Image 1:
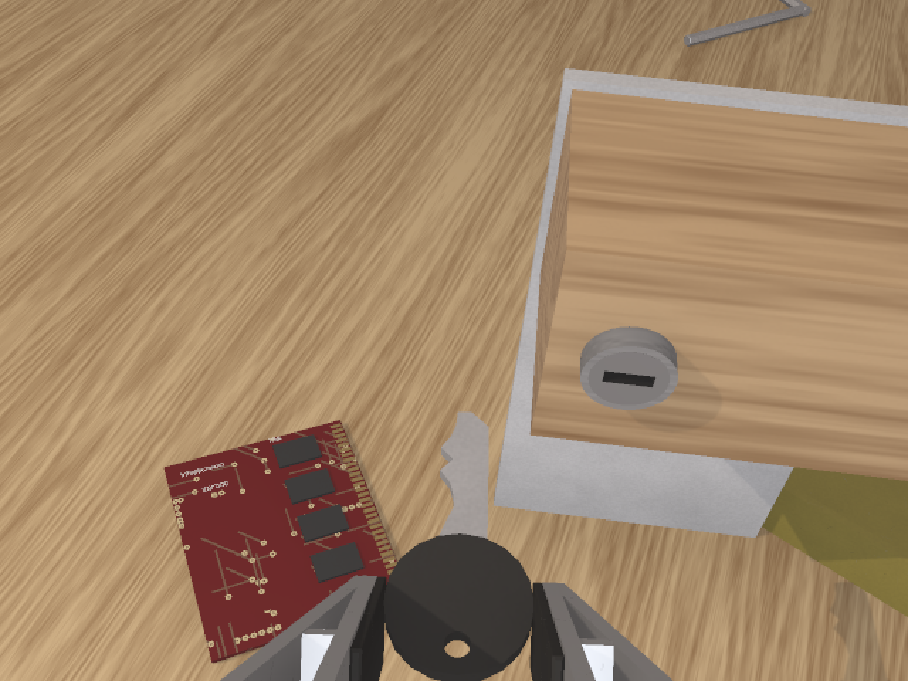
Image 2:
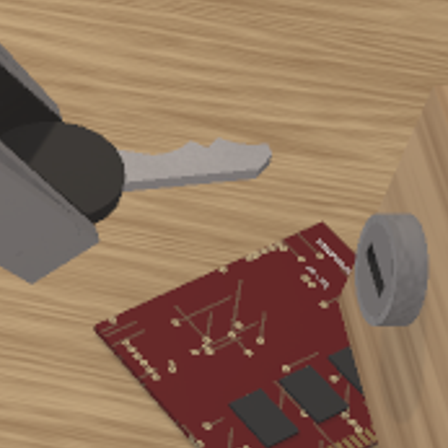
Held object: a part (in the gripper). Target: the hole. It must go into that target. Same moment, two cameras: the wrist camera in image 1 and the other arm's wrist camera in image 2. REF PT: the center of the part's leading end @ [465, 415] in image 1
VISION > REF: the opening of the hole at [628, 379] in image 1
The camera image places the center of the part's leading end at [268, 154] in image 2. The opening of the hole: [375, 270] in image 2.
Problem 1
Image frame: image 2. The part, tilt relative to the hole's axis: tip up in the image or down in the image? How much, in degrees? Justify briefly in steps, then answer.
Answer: Tip at [268, 154]
30 mm back along its center line: [86, 172]
If it were straight, that would be at [85, 156]
The difference has a component of 16.1 px down in the image
At about 6.14 px/mm, that's 16.1 / 6.14 = 2.6 mm
Its back end leans asin(2.6 / 30) = 5° that way, so its tip points up in the image
Final answer: 5° up

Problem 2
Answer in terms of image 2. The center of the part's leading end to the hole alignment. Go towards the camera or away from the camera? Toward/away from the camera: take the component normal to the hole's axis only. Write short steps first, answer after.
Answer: Image 2: tip at [268, 154], hole at [375, 270]
Image 1: tip at [465, 415], hole at [628, 379]
Let g be the gap along the axis, d the offset away from image 2's camera, and s the offset downward in image 2
s ≈ -18.5 mm
In image 2 it looks 16.6 mm out along the axis: 0.94 g + 0.35 d + 0.01 s = 16.6
In image 1 it looks -28.5 mm across the axis (right is positive): -0.81 d + 0.59 s = -28.5
Solving: g = 9.8 mm, d = 21.7 mm
Final answer: Towards

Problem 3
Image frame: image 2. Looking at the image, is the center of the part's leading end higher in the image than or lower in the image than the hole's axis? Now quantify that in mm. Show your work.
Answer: Tip at [268, 154], hole at [375, 270]
Gap along the axis ≈ 9.8 mm
Pushed straight in, it lands at [329, 153]
Its miss has a component of 117.1 px up in the image
Scale that way ≈ 6.33 px/mm
Offset = 117.1 / 6.33 = 18.5 mm
Final answer: 18.5 mm higher

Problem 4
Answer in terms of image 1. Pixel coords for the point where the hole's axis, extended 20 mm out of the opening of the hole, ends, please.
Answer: [631, 470]

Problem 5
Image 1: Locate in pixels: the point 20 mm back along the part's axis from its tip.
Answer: [461, 516]

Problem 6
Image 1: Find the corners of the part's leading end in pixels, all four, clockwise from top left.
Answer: [458, 412], [472, 412], [472, 419], [457, 419]

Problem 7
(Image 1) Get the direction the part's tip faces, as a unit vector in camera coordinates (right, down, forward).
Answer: [0.03, -0.76, 0.64]

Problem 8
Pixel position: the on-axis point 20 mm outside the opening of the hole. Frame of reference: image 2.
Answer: [244, 271]

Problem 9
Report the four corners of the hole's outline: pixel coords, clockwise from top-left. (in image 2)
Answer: [371, 241], [385, 286], [379, 299], [365, 253]

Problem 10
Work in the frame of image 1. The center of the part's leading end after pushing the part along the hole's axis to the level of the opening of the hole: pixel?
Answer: [470, 374]
